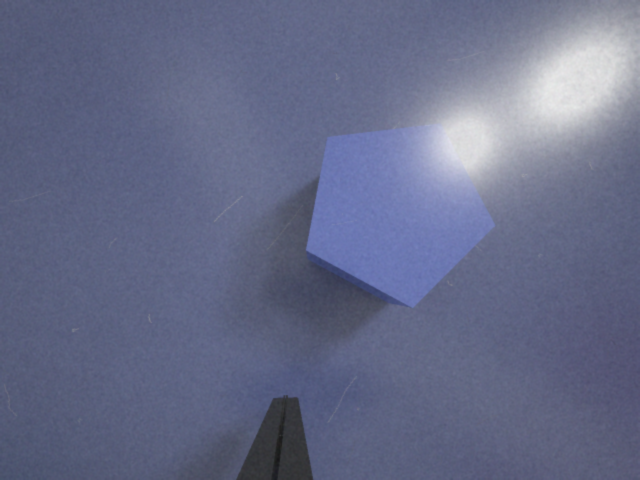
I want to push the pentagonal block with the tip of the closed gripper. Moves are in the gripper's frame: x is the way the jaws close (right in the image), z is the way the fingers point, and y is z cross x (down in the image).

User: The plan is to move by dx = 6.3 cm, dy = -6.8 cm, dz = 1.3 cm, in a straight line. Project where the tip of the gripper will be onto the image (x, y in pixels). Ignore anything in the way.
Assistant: [461, 204]

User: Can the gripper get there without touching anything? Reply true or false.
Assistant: false

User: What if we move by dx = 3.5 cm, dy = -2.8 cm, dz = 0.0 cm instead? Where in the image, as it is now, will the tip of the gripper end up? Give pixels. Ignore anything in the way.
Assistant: [386, 328]
